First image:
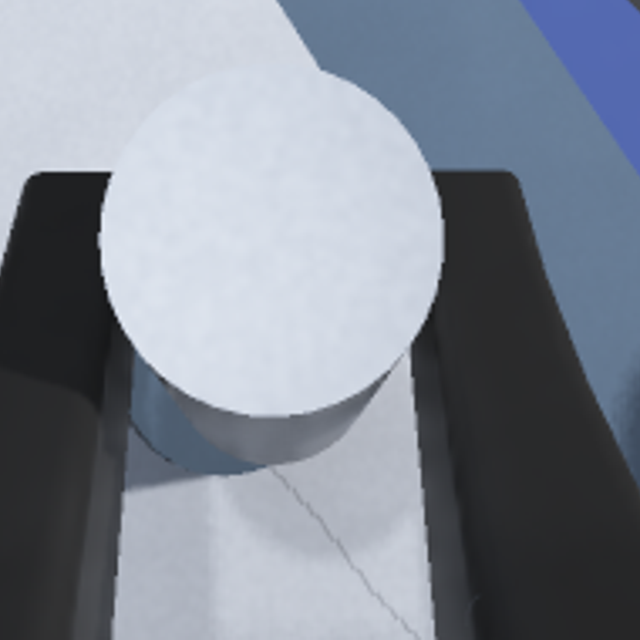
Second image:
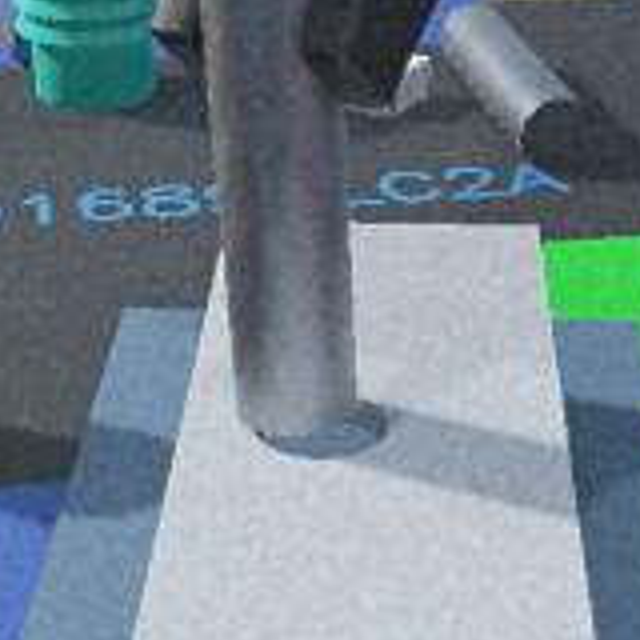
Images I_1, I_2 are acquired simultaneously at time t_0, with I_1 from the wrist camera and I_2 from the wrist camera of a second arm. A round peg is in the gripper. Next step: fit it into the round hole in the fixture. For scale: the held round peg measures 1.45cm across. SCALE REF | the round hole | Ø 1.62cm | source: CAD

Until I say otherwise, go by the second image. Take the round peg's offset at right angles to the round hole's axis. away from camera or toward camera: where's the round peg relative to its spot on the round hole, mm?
away from camera, 2.1 mm

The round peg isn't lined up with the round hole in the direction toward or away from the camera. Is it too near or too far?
Too far

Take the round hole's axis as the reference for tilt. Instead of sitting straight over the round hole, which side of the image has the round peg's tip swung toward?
Right

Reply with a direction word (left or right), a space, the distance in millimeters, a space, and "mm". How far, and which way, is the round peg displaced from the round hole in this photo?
left 2.8 mm

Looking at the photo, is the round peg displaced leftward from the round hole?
Yes

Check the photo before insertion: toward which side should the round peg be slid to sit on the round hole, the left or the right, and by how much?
The right, 2.8 mm

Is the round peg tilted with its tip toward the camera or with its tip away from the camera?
It's tilted 2.1° with its tip toward the camera.
